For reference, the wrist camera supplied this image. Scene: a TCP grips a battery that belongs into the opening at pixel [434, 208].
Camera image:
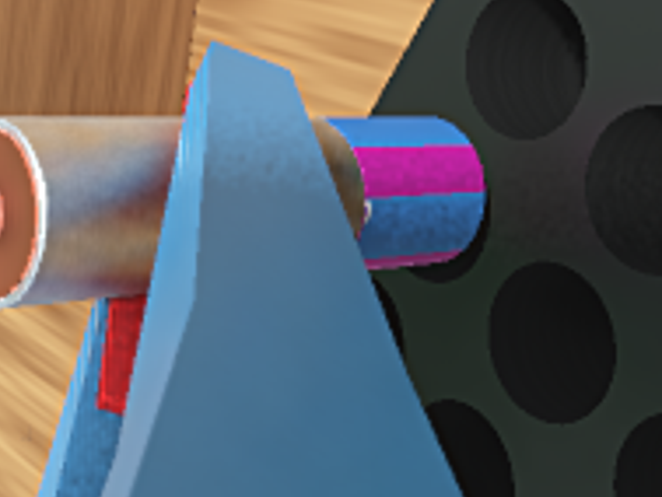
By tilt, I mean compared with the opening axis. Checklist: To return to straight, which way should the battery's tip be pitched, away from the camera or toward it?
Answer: The tip should be pitched 2° toward the camera.

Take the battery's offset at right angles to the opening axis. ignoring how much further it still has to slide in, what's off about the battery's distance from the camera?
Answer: it's too close

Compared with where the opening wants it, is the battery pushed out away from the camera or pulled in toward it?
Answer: Pulled in

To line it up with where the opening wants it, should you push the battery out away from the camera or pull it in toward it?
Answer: Push out

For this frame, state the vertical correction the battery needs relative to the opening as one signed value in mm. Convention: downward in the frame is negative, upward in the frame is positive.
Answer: -2 mm
